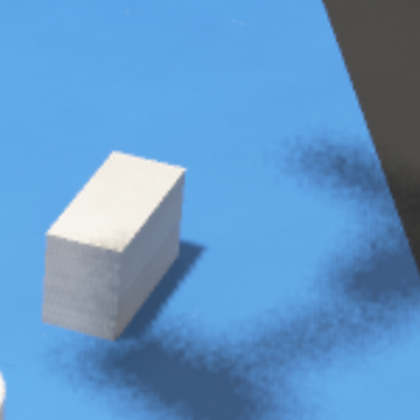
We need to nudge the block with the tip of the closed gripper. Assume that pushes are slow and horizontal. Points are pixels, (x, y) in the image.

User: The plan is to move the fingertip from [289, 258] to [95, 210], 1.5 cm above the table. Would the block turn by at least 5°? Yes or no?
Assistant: Yes
